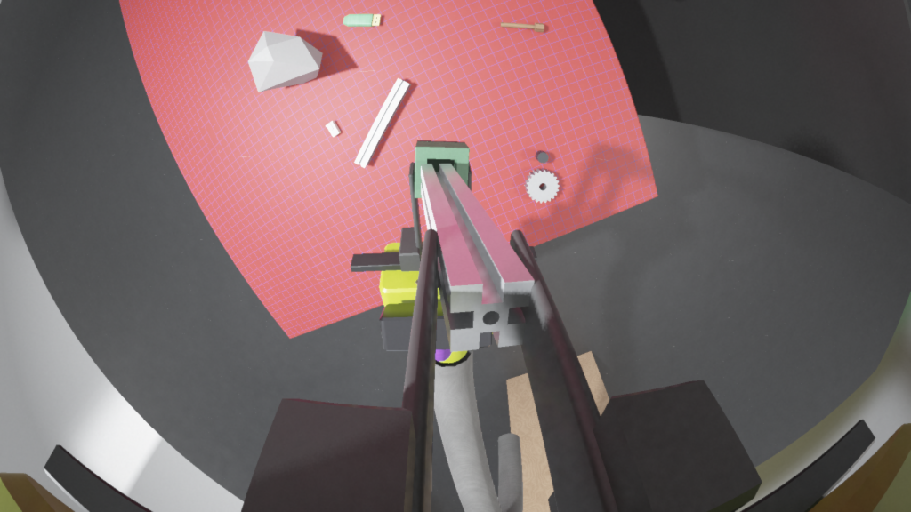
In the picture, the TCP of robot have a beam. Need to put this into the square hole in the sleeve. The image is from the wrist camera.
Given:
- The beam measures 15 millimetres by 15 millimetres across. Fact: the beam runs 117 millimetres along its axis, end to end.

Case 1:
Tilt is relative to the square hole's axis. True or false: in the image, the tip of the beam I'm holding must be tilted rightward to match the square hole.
True

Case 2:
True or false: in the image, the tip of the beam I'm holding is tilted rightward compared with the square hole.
False

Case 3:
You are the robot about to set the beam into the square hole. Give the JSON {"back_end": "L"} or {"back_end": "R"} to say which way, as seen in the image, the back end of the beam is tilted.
{"back_end": "R"}

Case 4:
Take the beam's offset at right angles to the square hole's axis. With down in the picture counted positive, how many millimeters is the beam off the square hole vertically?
1.4 mm

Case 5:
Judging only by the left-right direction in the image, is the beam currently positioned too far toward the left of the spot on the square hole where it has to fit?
Yes

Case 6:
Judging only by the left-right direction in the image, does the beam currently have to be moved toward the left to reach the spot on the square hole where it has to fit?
No

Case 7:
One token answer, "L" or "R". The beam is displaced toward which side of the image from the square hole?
L
